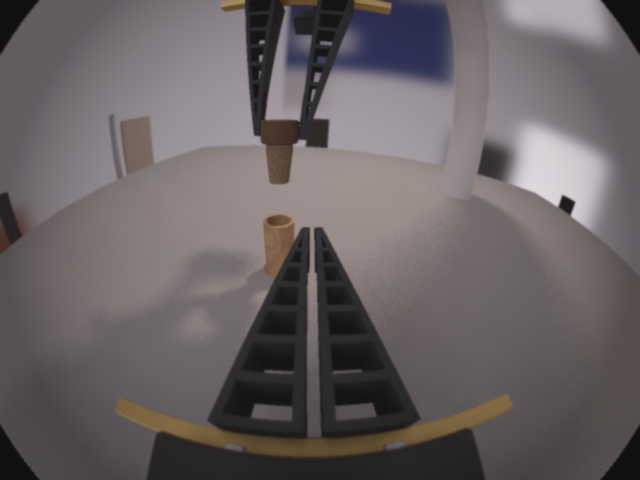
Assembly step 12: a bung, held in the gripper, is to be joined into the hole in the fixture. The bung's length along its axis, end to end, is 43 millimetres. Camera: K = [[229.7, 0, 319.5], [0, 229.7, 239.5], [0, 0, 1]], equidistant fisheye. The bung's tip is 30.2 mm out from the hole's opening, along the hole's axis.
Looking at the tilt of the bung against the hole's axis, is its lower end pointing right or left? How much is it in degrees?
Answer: 0.0°
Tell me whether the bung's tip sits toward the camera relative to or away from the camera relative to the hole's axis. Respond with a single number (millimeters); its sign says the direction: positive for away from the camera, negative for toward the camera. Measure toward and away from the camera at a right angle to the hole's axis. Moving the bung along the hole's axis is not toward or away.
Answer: 0.1
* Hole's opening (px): [278, 220]
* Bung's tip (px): [279, 181]
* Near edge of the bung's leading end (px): [279, 184]
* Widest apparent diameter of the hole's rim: 25 px
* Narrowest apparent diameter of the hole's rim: 11 px
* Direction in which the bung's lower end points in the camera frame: [-0.06, 0.86, 0.51]
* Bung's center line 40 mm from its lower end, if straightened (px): [279, 124]
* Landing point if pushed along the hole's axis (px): [279, 220]
